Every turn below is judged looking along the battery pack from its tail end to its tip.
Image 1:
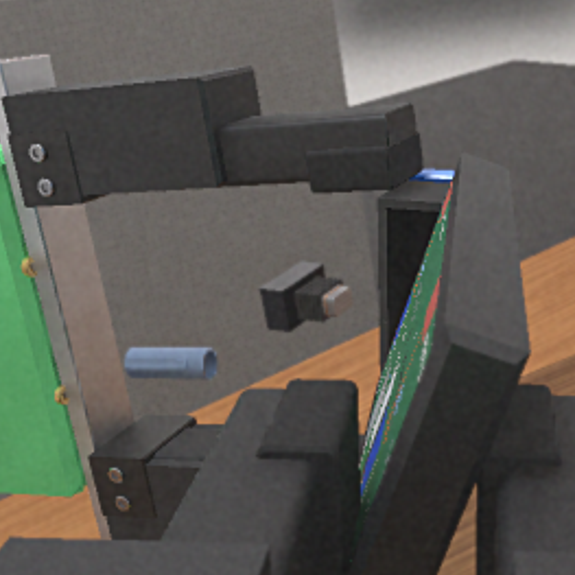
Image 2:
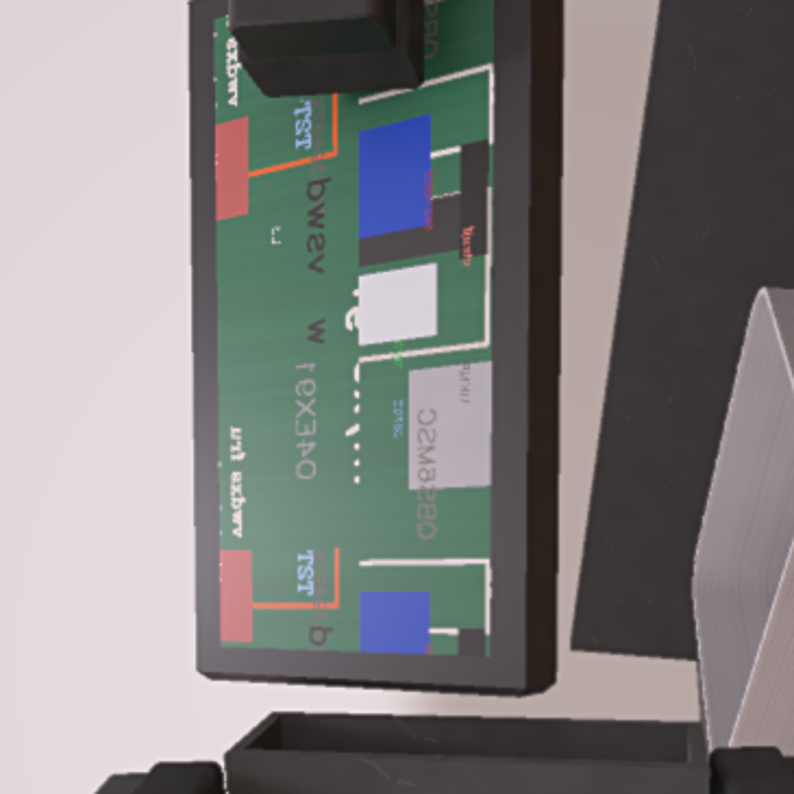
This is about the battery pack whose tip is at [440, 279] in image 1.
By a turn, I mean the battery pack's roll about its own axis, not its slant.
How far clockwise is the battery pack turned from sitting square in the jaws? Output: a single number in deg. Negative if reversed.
19
